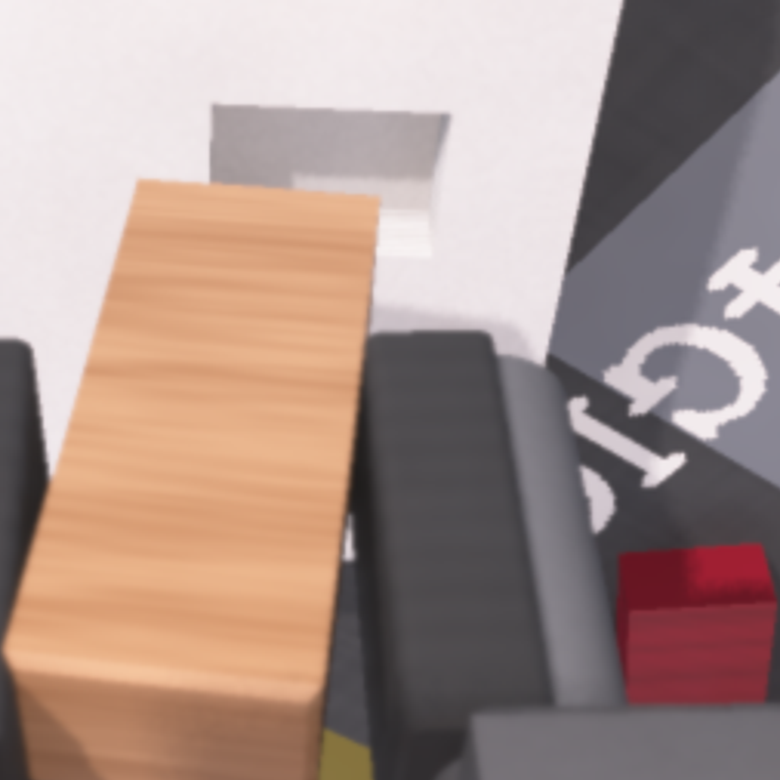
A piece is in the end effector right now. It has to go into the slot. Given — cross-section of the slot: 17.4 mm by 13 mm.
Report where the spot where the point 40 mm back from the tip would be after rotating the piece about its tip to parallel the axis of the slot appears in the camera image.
(240, 711)

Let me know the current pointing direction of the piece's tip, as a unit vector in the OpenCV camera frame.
[0.16, -0.72, 0.68]

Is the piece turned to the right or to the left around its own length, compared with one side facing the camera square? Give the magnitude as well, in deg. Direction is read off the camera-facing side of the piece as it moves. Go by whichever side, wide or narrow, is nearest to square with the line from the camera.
left, 8°

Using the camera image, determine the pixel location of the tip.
(258, 249)

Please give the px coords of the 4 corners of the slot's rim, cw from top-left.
(211, 103), (452, 113), (431, 257), (207, 248)

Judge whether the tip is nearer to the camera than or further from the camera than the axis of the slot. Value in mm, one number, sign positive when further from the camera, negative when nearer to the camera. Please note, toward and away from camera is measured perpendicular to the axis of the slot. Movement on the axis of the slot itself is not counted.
-2

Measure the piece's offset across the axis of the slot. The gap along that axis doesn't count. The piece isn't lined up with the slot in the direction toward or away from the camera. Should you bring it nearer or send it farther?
Farther

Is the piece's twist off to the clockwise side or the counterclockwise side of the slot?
counterclockwise

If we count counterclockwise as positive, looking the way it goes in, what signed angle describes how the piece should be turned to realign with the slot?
-2°

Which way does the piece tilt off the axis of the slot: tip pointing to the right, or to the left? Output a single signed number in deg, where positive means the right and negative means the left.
6

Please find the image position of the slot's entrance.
(325, 183)

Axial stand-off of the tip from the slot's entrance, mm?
11 mm

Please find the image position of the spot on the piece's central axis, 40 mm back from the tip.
(166, 727)

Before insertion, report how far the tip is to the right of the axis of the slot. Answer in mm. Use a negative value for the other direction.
-5

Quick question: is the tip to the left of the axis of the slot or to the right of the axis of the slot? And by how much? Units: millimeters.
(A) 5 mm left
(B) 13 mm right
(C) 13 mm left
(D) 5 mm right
A

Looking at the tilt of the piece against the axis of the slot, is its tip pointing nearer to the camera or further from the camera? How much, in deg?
nearer, 3°

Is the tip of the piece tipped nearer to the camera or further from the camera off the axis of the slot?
nearer

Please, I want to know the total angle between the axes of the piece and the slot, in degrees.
6°
